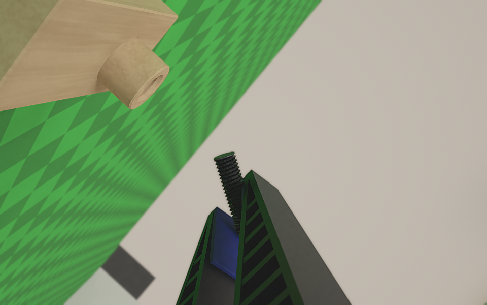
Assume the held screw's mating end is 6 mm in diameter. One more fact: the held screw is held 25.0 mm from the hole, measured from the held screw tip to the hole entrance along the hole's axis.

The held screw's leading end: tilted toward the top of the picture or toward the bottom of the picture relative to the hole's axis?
up

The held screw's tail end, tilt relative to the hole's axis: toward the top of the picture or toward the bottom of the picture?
down

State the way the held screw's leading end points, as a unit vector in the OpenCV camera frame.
[-0.29, -0.94, -0.15]

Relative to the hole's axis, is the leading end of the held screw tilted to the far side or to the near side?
near side

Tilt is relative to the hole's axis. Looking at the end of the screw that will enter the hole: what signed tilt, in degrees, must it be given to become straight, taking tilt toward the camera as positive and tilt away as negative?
-11°

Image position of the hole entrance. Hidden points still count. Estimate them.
(150, 88)

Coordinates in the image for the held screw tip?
(223, 154)

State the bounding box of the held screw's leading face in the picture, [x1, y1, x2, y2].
[213, 151, 234, 158]

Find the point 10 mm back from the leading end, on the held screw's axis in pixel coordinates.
(235, 192)

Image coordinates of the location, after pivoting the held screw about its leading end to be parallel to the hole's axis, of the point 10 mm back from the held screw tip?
(253, 181)

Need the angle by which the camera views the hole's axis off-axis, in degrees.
78°

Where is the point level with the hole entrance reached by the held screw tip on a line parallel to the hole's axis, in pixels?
(151, 87)

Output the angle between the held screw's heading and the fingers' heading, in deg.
74°

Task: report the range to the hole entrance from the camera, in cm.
13.9 cm
